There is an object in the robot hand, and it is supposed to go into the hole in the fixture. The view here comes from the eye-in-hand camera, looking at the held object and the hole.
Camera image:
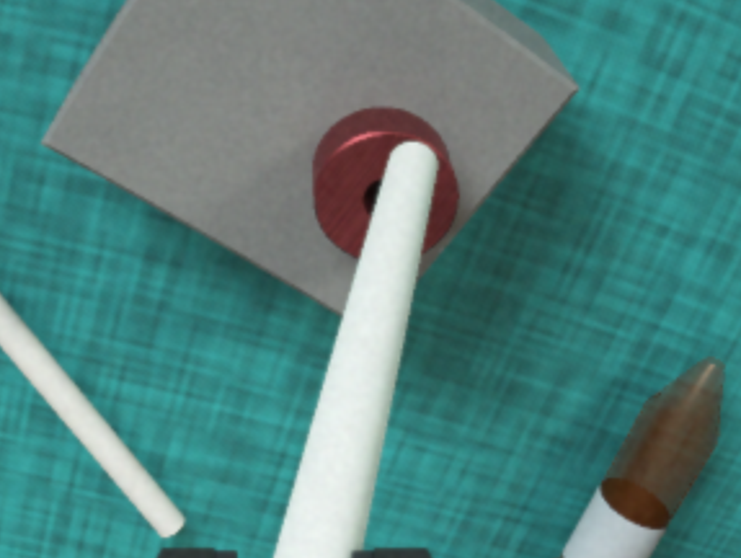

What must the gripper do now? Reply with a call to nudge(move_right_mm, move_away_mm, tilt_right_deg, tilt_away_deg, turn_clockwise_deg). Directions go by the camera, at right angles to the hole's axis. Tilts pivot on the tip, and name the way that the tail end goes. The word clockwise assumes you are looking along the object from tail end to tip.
nudge(-4.6, 8.0, 10, 1, 0)

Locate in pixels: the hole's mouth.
(386, 199)

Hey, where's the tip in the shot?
(413, 164)

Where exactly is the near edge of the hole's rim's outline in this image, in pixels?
(381, 178)

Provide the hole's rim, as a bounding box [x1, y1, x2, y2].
[362, 178, 410, 221]

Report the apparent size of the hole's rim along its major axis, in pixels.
47 px

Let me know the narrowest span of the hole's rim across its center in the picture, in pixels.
43 px

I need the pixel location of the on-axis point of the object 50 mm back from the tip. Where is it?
(368, 349)

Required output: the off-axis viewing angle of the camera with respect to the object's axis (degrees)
22°

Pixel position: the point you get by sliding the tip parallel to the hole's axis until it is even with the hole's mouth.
(407, 142)
